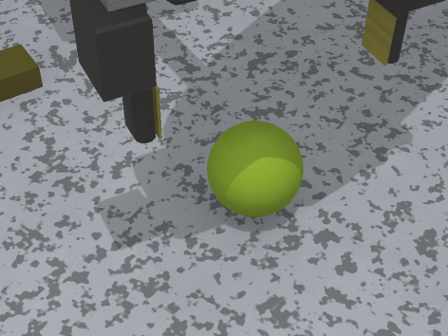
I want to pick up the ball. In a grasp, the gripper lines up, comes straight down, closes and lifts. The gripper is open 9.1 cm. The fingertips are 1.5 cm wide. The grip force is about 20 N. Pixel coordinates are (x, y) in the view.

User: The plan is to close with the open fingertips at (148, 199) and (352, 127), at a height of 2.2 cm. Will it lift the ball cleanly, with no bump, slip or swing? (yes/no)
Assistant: yes
